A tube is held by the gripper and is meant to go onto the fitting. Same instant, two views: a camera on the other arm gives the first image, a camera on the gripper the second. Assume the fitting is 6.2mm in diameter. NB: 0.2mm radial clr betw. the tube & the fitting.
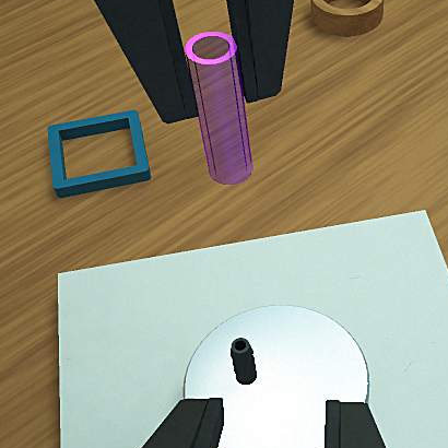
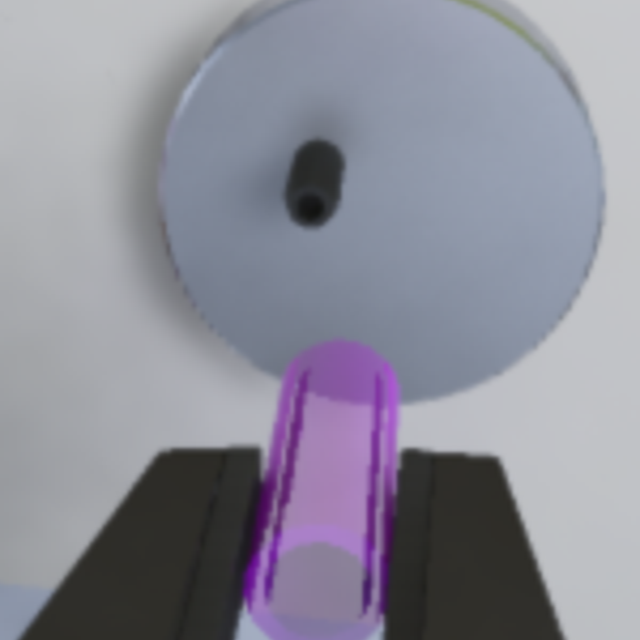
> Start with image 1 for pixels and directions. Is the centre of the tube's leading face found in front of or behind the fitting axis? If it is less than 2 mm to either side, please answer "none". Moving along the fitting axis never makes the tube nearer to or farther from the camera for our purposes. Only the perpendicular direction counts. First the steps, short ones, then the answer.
Image 1: leading end at (231, 169), fitting at (240, 345)
Image 2: leading end at (339, 393), fitting at (310, 207)
Let g be the gap along the axis, d the offset away from image 1's camera, and s the offset to the right in image 1
s ≈ 5.2 mm
In image 1 it looks 35.7 mm out along the axis: 0.53 g + 0.85 d - 0.02 s = 35.7
In image 2 it looks 13.6 mm out along the axis: 0.31 g - 0.95 d - 0.06 s = 13.6
Solving: g = 59.8 mm, d = 4.9 mm
=> Behind

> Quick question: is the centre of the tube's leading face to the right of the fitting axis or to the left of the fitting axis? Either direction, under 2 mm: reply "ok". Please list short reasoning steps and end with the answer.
Leading end at (231, 169), fitting at (240, 345)
Gap along the axis ≈ 59.6 mm
Pushed straight on, it lands at (256, 326)
Its miss has a component of 19.8 px to the right
Scale that way ≈ 3.81 px/mm
Offset = 19.8 / 3.81 = 5.2 mm
=> Right
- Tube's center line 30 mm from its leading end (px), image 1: (211, 49)
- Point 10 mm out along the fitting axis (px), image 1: (236, 324)
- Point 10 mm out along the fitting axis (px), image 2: (304, 237)
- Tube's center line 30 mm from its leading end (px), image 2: (318, 588)
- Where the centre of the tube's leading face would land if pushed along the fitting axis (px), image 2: (364, 170)
